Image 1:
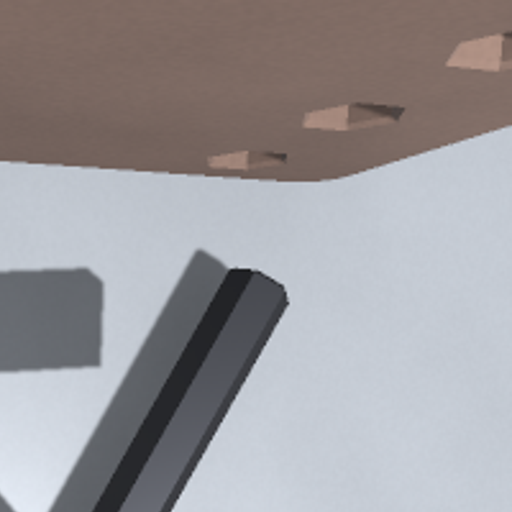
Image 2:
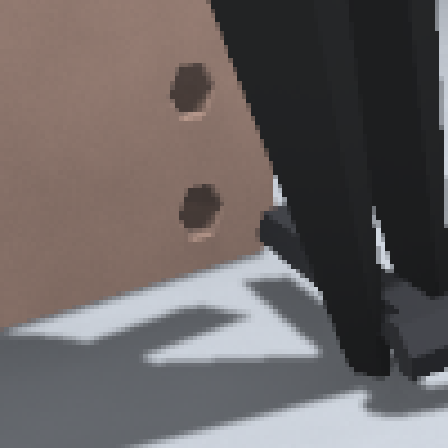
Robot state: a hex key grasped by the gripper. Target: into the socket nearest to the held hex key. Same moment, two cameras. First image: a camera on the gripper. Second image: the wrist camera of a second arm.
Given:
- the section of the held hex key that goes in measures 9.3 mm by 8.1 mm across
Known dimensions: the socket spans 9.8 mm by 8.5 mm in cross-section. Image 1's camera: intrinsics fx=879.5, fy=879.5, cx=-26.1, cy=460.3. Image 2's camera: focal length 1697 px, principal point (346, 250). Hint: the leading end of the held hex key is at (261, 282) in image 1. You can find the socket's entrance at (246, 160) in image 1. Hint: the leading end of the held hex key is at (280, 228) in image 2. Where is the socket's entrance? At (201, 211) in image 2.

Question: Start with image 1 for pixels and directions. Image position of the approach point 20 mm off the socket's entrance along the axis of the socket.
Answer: (238, 317)

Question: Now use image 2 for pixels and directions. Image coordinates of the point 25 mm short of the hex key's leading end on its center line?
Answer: (324, 260)

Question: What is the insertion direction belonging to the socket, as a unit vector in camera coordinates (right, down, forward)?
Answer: [-0.74, -0.12, 0.67]

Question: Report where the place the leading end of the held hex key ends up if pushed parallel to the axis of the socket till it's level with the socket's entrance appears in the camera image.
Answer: (219, 218)

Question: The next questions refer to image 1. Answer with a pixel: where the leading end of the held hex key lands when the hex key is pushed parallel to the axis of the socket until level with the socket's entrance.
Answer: (267, 166)

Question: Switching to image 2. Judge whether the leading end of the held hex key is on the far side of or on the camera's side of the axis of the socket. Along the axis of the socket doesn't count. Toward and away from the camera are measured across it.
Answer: Far side

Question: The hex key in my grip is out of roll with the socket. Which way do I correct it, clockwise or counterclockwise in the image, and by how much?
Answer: Clockwise, by 12.7°.

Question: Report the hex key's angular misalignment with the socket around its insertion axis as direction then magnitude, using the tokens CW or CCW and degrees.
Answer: CCW 12.7

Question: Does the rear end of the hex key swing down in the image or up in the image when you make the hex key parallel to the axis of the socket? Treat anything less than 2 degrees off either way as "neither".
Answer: Up

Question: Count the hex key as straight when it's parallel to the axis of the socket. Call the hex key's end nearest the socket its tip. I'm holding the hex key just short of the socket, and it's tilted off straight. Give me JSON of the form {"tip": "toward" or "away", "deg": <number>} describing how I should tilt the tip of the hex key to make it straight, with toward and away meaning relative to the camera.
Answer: {"tip": "toward", "deg": 27.9}

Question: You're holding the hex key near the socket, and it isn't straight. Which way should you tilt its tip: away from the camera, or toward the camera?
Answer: toward

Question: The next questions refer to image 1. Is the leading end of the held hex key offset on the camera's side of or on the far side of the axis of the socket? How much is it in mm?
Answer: 3.8 mm to the far side

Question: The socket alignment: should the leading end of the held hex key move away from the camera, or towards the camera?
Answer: Towards
